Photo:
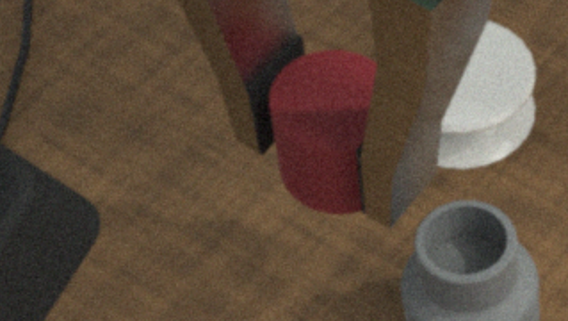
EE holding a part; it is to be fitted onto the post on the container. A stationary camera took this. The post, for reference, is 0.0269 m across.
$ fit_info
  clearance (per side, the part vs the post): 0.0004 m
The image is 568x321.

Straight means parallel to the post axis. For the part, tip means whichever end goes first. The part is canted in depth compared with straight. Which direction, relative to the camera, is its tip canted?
Away from the camera

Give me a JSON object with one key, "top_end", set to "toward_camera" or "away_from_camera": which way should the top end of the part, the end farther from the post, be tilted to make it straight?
{"top_end": "away_from_camera"}

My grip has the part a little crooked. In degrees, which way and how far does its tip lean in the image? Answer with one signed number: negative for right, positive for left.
5°

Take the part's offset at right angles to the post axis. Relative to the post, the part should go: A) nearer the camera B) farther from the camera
A

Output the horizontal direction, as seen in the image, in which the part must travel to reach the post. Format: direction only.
right

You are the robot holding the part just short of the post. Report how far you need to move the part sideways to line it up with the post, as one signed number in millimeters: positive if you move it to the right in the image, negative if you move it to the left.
+29.7 mm
